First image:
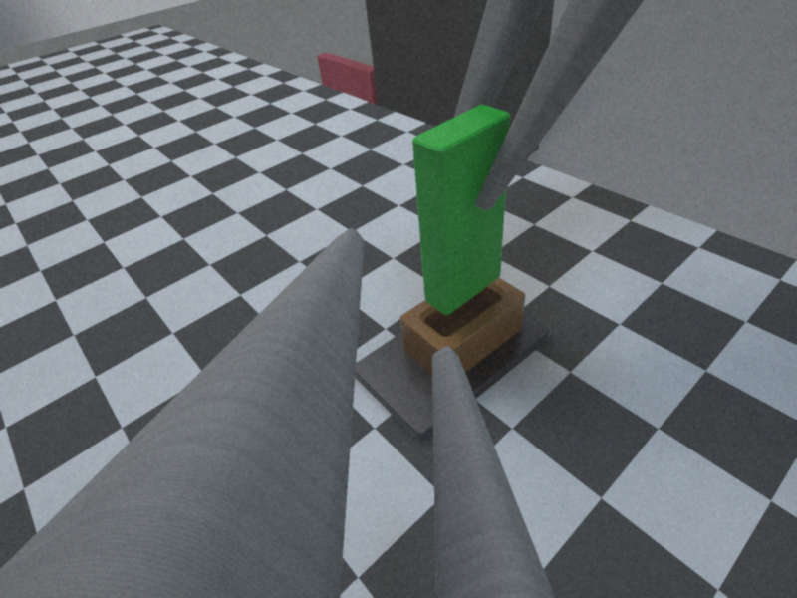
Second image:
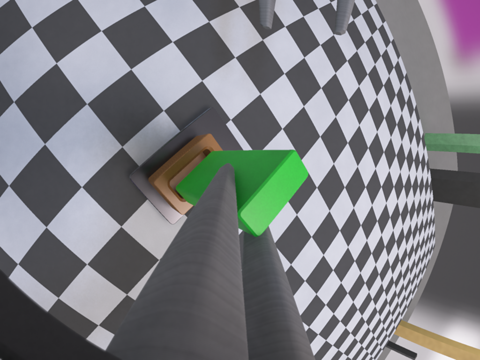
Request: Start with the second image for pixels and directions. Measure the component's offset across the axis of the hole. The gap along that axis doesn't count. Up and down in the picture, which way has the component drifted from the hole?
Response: Down
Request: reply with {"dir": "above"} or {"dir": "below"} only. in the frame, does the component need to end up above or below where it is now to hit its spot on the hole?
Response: {"dir": "above"}
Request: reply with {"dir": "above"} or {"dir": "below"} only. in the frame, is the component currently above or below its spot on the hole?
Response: {"dir": "below"}
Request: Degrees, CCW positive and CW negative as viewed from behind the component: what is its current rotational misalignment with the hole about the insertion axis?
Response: 2°
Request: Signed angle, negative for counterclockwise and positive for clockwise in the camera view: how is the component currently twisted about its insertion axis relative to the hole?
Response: -2°
